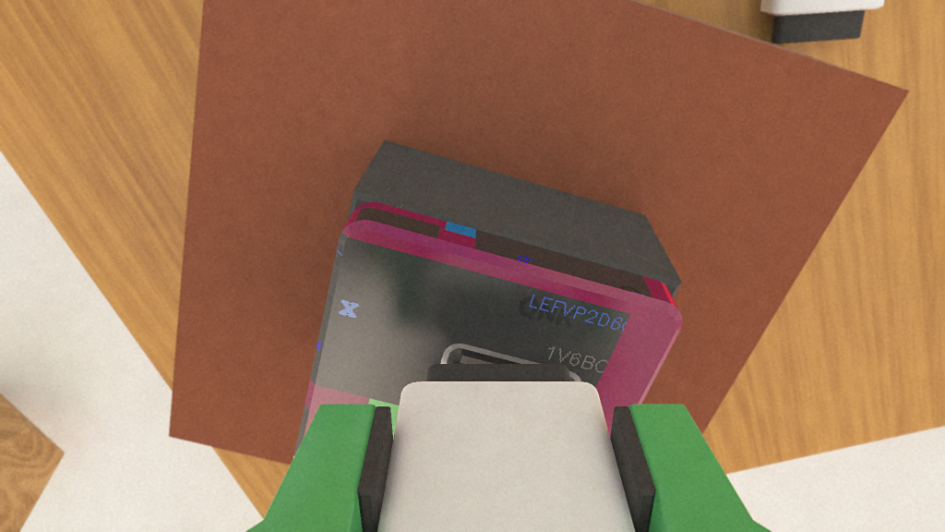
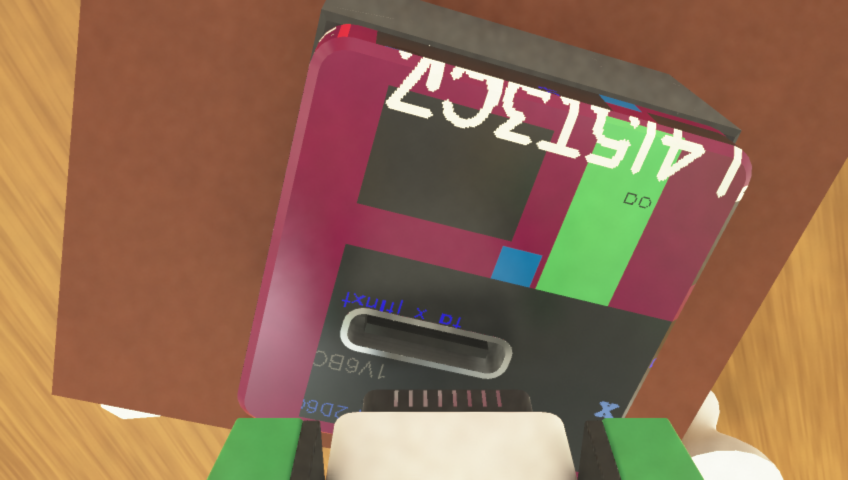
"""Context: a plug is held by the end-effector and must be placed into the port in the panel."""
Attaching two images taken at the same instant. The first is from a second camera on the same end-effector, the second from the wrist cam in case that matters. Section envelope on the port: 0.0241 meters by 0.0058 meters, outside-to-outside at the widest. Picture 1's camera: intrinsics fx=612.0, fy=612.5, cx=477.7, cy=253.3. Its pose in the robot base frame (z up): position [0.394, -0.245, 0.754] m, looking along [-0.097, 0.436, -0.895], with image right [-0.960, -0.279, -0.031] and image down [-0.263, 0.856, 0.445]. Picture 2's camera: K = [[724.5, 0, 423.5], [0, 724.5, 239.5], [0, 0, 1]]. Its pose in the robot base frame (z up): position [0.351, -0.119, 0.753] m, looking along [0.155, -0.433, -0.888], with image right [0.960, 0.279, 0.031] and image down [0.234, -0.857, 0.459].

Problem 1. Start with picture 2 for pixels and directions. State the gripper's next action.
Turn the plug 16.2° clockwise, as seen from its tail end. Move the plug 2.2 mm to the left and 5.4 mm toward the viewer. Then guide it straight in.
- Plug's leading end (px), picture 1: [497, 376]
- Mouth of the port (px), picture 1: [511, 374]
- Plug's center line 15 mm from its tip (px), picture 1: [500, 441]
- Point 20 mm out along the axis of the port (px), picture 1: [513, 455]
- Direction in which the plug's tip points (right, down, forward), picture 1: [0.00, -0.45, 0.89]
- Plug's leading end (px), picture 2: [446, 403]
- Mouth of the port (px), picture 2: [427, 344]
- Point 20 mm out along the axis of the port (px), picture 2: [432, 438]
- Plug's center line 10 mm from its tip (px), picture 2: [448, 453]
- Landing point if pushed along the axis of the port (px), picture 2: [443, 372]
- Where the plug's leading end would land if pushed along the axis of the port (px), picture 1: [497, 350]
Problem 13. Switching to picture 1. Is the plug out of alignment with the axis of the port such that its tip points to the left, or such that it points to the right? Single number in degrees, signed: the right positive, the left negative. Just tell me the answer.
-1.8
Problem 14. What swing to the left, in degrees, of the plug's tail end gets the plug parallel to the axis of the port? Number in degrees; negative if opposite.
1.8
